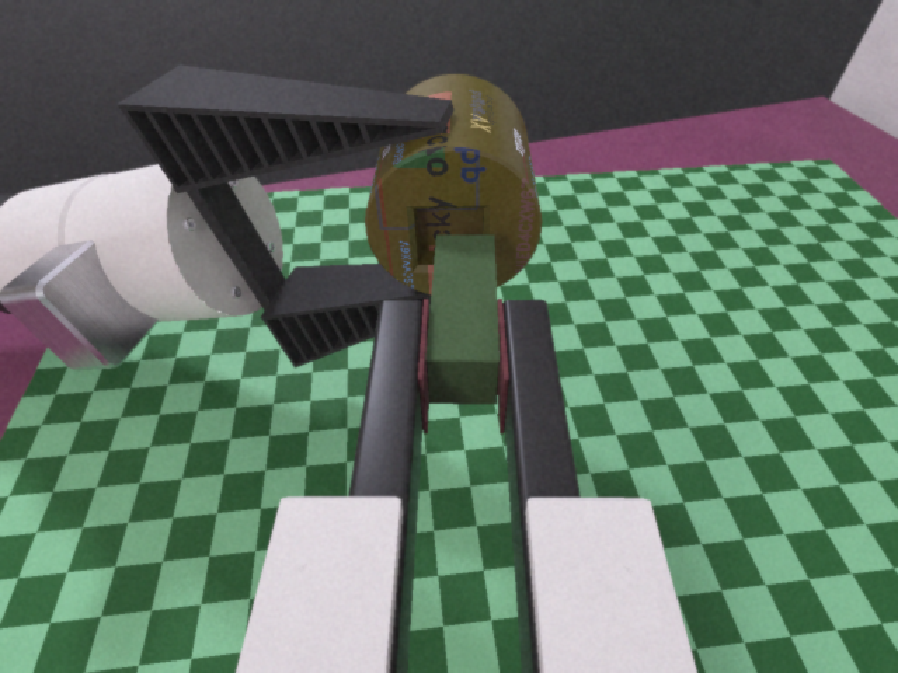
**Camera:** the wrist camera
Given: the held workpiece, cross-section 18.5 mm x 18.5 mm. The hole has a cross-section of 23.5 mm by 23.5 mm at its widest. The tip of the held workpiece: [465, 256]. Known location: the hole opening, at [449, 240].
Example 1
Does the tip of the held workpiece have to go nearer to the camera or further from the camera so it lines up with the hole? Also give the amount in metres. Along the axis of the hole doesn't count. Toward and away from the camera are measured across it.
0.000 m

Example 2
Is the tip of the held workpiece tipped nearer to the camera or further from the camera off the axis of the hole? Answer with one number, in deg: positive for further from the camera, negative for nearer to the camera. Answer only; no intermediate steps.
-1.3

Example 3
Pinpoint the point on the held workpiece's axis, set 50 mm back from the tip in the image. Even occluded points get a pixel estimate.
[462, 373]

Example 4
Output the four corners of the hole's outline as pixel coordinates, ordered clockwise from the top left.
[412, 211], [484, 210], [482, 267], [417, 268]

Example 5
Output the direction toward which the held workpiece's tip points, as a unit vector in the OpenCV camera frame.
[0.03, -0.72, 0.69]

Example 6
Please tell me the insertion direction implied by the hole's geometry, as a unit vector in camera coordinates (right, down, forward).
[0.02, -0.71, 0.71]

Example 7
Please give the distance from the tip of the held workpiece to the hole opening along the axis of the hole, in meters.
0.010 m

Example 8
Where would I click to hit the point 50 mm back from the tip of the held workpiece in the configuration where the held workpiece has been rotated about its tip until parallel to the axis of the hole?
[465, 370]

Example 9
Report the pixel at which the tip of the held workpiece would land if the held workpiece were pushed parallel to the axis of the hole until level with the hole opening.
[465, 240]
